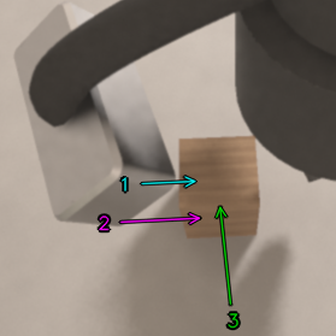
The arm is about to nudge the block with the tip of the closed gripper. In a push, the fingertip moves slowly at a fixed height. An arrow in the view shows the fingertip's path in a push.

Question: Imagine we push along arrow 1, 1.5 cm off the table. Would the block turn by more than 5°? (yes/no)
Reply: yes
